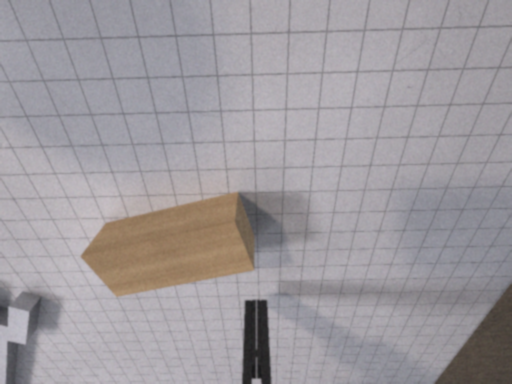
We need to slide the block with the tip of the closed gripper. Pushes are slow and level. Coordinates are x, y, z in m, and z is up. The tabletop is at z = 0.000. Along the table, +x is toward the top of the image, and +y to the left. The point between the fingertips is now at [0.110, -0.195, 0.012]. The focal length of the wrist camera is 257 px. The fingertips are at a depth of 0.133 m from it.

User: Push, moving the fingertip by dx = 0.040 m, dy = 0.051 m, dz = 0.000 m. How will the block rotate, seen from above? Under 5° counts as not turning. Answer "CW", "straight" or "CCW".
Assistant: CW
